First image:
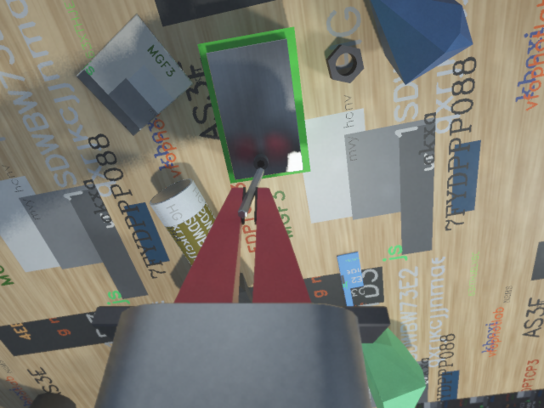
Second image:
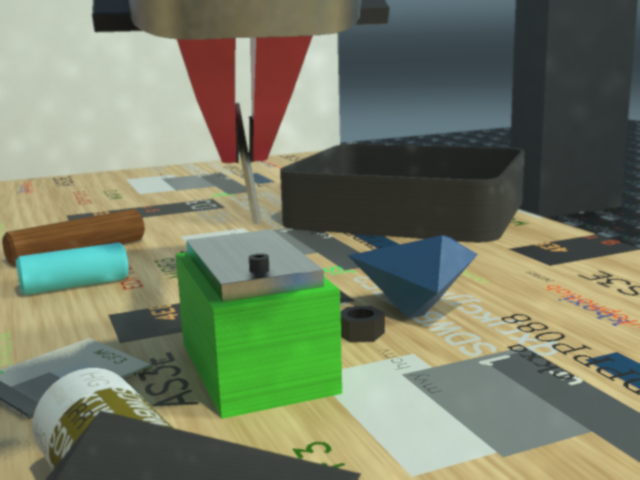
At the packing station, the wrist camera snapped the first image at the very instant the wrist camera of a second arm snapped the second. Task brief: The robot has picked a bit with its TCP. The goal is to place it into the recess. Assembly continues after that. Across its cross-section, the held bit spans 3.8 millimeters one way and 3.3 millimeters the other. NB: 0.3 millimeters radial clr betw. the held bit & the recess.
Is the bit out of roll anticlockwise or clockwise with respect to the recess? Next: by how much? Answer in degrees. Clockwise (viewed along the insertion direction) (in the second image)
Hard to tell from this view: somewhere between 32 deg clockwise and 3 deg anticlockwise. I'd look again from closer, or from another side.
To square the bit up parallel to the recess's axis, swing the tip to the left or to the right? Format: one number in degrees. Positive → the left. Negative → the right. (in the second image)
+7
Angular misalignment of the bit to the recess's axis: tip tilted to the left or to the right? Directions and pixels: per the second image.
Right
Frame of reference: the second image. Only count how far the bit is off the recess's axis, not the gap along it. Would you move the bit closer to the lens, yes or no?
Yes
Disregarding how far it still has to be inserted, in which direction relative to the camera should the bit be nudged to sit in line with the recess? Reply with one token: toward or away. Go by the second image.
toward
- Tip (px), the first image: [260, 170]
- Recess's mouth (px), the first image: [260, 163]
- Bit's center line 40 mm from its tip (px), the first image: [244, 209]
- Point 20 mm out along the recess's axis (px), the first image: [259, 178]
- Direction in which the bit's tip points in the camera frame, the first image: [0.13, -0.46, 0.88]
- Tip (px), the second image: [257, 222]
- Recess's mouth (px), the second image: [258, 256]
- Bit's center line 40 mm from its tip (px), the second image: [236, 113]
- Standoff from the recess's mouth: 12.7 mm
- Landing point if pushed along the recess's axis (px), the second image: [259, 255]
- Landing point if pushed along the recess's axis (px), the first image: [261, 162]
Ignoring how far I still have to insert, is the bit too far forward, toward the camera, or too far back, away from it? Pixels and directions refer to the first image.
It's too far forward.
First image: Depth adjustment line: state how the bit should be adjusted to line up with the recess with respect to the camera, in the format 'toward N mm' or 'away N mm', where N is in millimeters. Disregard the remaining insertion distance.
away 0.9 mm
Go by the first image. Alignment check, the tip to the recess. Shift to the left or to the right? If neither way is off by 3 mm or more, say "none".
none
